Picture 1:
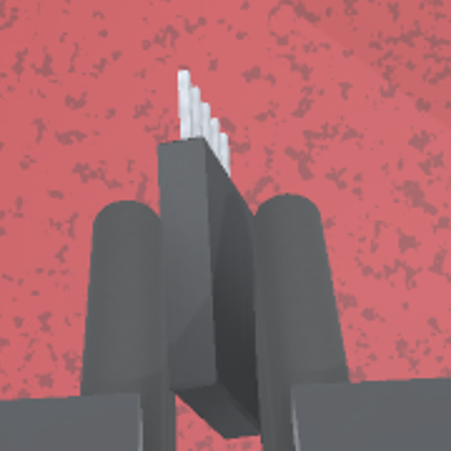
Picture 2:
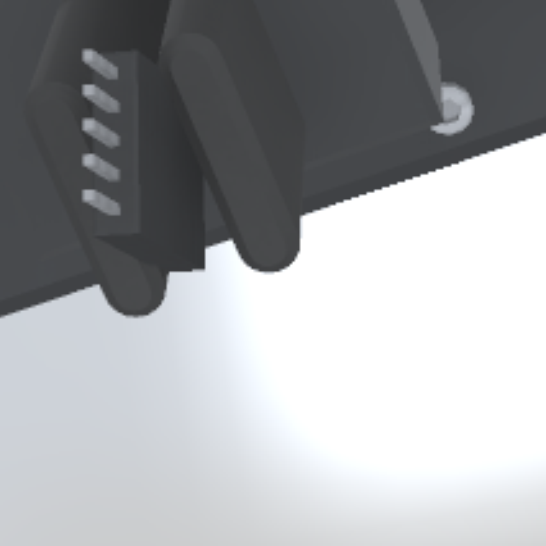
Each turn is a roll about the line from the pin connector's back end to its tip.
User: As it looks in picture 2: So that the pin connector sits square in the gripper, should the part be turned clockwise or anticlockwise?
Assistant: anticlockwise

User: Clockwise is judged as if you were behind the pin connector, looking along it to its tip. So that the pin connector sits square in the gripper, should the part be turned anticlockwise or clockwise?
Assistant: clockwise
